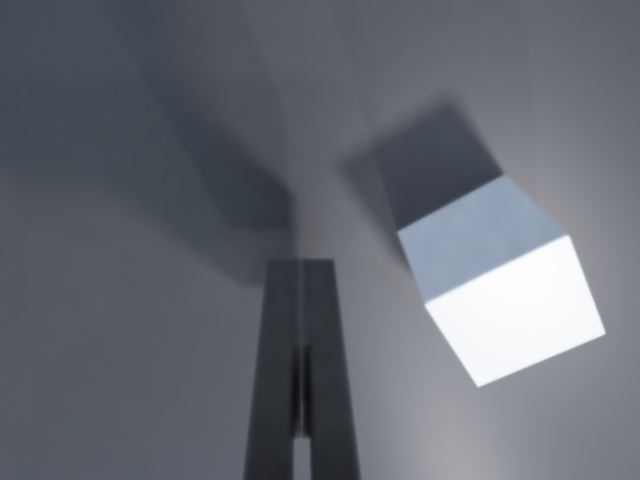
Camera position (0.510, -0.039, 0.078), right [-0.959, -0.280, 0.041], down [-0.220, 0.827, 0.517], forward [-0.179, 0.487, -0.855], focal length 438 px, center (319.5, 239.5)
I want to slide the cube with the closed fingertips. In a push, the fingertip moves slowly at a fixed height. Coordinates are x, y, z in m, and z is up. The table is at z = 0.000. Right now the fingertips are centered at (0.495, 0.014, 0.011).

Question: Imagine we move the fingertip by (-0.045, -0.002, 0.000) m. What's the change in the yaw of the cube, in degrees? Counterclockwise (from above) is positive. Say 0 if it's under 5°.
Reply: 23

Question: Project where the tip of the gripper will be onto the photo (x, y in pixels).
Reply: (509, 336)

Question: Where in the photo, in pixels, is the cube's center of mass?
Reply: (491, 278)
